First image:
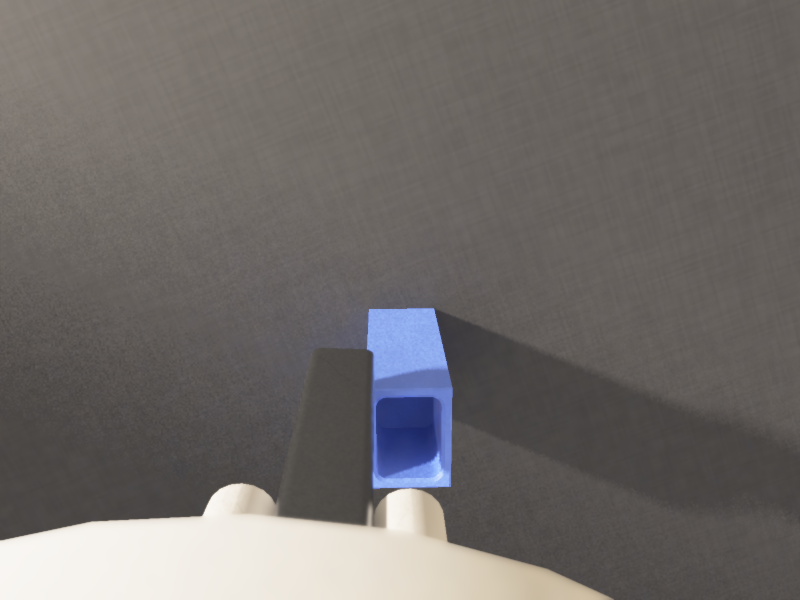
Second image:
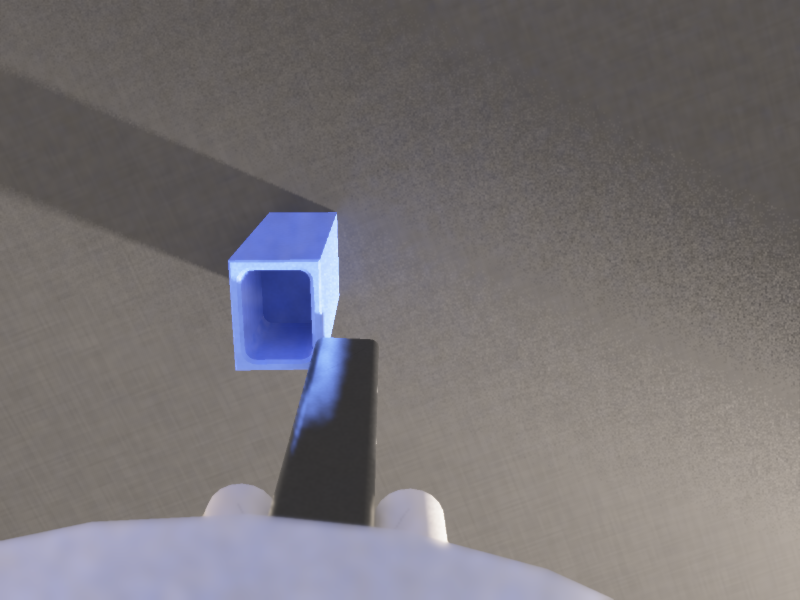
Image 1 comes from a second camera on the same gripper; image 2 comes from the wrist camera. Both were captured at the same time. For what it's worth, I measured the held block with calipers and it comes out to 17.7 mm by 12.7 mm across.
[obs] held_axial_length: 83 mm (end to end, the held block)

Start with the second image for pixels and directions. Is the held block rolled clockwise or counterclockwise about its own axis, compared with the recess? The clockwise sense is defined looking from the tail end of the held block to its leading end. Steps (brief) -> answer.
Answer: Across its leading end, its midline runs from (318, 377) to (374, 379)
Matched to the recess, that would run from (318, 379) to (374, 378)
So it's rolled about 3° clockwise
Final answer: Clockwise
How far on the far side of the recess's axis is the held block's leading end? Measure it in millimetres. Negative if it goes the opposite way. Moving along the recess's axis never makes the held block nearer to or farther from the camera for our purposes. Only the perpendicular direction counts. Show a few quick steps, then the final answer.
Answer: The second image: leading end at (346, 378), recess at (276, 316)
The first image: leading end at (341, 388), recess at (409, 439)
Let g be the gap along the axis, d the offset away from the second image's camera, and s the offset to the right in the second image
s ≈ 16.6 mm
In the second image it looks 5.8 mm out along the axis: 0.32 g + 0.93 d - 0.16 s = 5.8
In the first image it looks -11.3 mm out along the axis: 0.45 g - 0.84 d - 0.31 s = -11.3
Solving: g = 2.0 mm, d = 8.4 mm
Final answer: +8.4
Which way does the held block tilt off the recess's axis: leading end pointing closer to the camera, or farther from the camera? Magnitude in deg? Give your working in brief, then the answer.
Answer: Leading end at (346, 378)
50 mm back along its center line: (328, 510)
If it were straight, that would be at (329, 511)
The difference has a component of 0.8 px closer to the camera
At about 6.39 px/mm, that's 0.8 / 6.39 = 0.1 mm
Its tail end leans asin(0.1 / 50) = 0° that way
Final answer: 0°
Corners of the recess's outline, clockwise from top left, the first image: (375, 399), (442, 398), (441, 479), (376, 480)
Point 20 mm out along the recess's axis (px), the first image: (412, 488)
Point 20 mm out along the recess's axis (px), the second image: (261, 350)
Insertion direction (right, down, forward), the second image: [-0.02, -0.27, 0.96]
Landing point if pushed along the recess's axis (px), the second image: (346, 375)
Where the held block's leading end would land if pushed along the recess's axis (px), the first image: (342, 384)
